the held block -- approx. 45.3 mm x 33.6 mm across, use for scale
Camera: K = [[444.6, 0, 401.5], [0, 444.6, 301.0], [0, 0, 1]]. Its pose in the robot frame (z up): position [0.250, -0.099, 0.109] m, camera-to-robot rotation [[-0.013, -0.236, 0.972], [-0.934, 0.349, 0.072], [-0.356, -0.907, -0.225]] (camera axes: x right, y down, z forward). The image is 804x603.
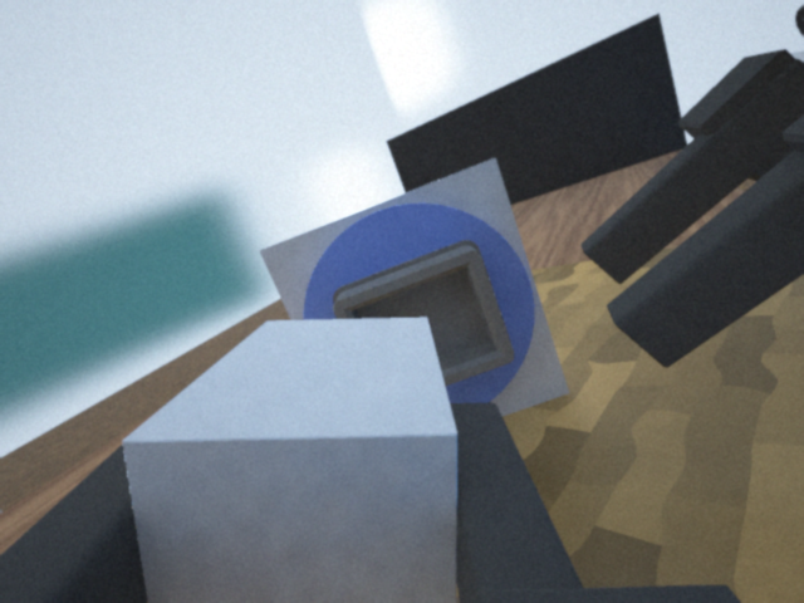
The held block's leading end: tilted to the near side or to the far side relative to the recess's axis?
Far side
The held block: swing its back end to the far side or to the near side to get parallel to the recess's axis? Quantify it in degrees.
Far side, 2 degrees
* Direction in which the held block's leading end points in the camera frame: [-0.01, -0.20, 0.98]
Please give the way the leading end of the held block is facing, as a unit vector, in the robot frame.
[1.00, 0.01, -0.04]
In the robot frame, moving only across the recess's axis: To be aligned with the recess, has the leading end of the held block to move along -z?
Yes
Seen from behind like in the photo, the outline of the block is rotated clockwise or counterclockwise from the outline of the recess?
clockwise
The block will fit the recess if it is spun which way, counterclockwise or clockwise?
counterclockwise
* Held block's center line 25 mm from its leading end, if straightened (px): x=339, y=416
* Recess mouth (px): x=425, y=332
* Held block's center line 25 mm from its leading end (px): x=338, y=413
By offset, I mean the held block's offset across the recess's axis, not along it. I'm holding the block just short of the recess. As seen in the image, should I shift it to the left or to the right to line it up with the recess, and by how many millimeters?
To the right, 24.7 mm
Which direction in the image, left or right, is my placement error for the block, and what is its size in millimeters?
Left, 24.7 mm
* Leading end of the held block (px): x=350, y=375
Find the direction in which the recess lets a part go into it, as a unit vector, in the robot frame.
[1.00, 0.00, 0.00]
